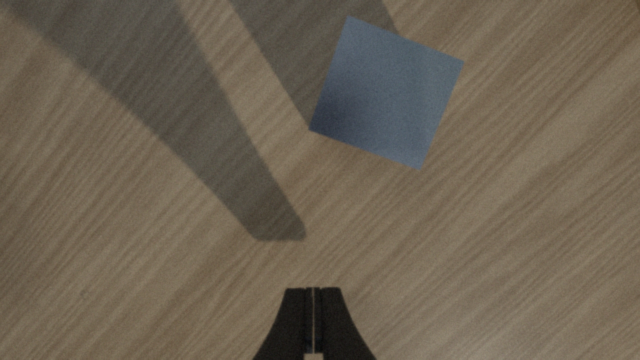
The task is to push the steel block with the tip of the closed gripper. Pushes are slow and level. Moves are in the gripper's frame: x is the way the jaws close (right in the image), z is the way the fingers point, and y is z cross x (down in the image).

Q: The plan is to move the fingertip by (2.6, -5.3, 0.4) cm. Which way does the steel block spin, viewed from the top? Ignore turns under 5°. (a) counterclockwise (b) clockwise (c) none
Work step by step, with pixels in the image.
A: The push goes from (313, 293) to (403, 118).
In the image, it goes mostly up.
The center of mass is at (373, 100).
The push's line passes right of the center of mass.
Pushing up, right of the center of mass, turns it counterclockwise.
Answer: a

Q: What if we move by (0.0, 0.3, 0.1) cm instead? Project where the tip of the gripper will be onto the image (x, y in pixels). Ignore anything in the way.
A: (313, 298)
